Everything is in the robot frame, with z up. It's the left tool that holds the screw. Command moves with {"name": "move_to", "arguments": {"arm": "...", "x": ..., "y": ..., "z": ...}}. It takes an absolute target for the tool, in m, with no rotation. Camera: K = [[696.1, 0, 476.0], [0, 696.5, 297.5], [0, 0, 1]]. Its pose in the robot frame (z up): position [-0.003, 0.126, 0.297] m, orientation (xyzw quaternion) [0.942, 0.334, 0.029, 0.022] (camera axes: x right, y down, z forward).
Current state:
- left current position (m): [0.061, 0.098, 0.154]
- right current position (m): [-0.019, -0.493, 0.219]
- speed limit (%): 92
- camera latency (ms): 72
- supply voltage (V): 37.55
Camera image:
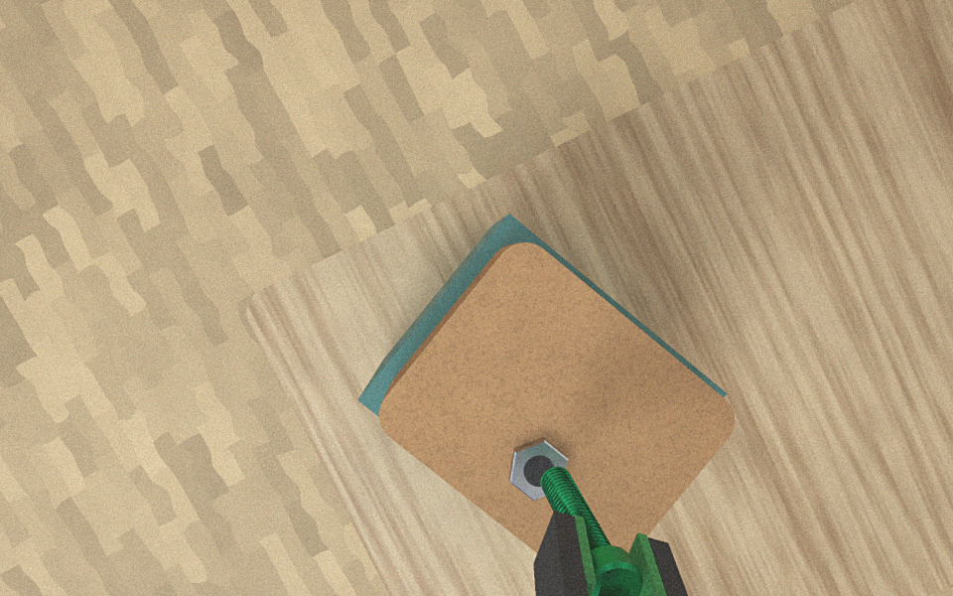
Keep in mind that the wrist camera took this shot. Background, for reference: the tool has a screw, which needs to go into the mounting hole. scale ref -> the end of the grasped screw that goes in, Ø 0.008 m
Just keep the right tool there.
{"name": "move_to", "arguments": {"arm": "right", "x": -0.019, "y": -0.493, "z": 0.219}}
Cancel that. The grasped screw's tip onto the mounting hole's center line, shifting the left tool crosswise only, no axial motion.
{"name": "move_to", "arguments": {"arm": "left", "x": 0.061, "y": 0.095, "z": 0.154}}
